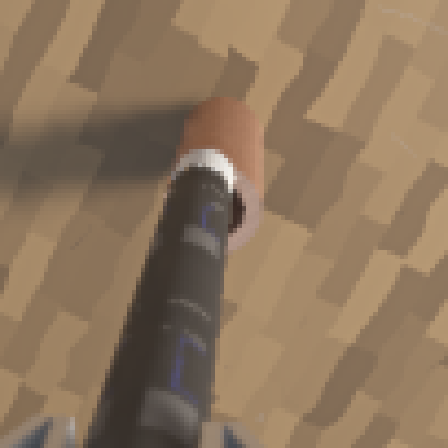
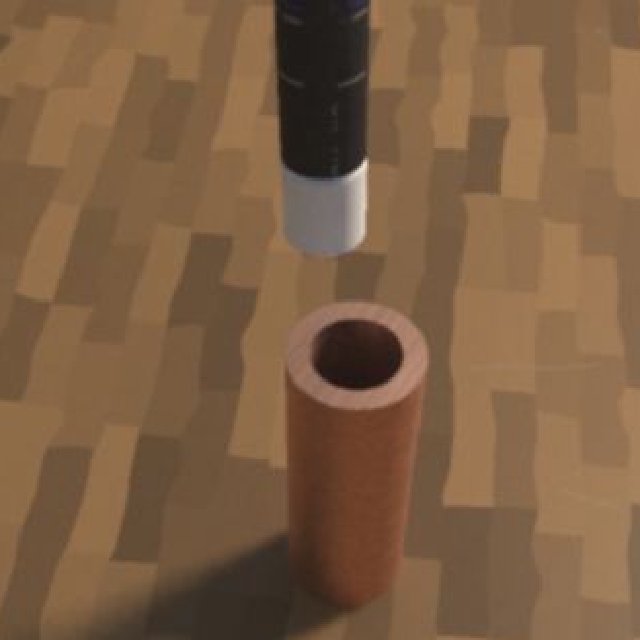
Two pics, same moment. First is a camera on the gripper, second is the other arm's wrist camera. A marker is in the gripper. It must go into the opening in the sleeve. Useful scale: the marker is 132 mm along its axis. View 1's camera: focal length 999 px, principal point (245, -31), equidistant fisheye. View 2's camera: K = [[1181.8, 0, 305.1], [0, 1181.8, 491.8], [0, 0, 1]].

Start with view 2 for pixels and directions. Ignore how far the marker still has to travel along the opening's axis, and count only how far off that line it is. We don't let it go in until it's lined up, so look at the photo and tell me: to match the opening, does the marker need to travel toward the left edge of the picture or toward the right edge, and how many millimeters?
Toward the right edge, 5.0 mm

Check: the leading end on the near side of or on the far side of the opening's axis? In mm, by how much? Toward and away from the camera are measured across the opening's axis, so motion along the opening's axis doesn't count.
far side, 10.1 mm

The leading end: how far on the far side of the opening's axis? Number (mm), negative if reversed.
10.1

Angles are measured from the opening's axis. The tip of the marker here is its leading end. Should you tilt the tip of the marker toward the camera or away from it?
away

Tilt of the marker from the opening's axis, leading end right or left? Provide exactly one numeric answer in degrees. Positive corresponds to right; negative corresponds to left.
1
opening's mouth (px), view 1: (212, 209)
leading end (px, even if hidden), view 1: (204, 176)
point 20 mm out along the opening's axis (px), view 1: (207, 248)
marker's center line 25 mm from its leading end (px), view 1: (196, 214)
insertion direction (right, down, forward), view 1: [0.01, -0.12, 0.99]
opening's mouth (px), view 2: (356, 353)
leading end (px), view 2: (324, 235)
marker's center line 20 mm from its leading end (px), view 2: (323, 106)
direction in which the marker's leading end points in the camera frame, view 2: [0.02, 0.62, 0.78]
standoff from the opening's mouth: 12.3 mm
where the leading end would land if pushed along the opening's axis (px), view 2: (322, 299)
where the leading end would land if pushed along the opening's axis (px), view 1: (207, 156)

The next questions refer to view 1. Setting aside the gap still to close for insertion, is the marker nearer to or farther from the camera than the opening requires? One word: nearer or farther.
nearer
